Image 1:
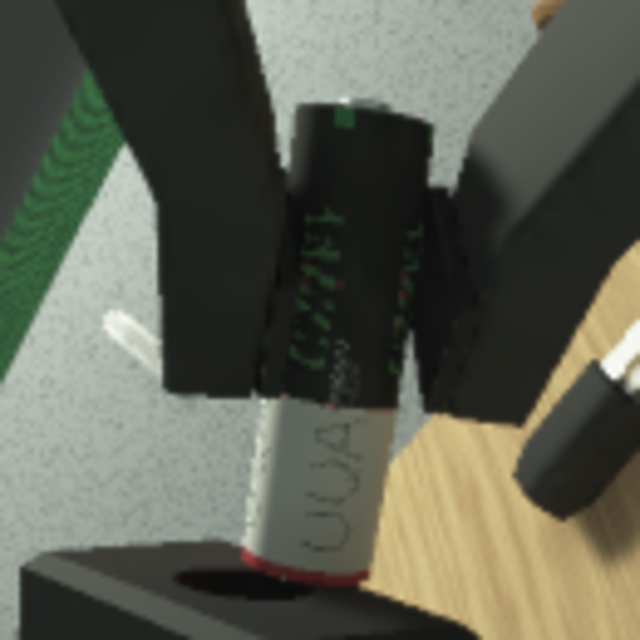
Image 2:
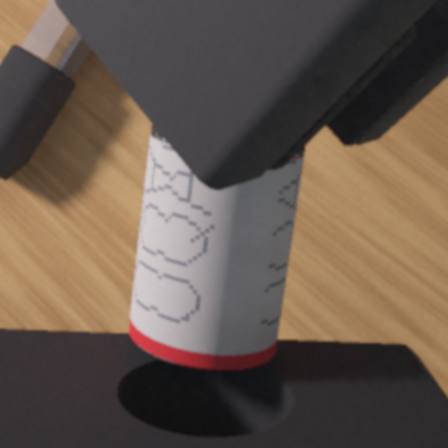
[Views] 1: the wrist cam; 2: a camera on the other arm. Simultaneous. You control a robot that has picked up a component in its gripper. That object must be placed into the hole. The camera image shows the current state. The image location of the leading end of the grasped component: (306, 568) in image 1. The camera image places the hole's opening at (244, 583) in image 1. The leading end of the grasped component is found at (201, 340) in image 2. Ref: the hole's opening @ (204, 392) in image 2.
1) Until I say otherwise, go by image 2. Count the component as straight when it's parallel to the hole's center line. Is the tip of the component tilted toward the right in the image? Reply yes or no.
no
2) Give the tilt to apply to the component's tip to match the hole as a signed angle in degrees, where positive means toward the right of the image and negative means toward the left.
+5°
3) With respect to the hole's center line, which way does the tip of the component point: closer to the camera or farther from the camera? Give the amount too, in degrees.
0 degrees
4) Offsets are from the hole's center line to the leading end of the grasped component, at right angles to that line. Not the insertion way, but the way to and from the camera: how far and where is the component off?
8.5 mm too far from the camera
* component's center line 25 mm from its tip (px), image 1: (337, 344)
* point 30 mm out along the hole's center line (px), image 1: (264, 300)
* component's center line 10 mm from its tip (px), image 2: (214, 241)
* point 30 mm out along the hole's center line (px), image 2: (217, 41)
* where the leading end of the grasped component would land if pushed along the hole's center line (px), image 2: (201, 351)
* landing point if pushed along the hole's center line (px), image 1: (305, 578)
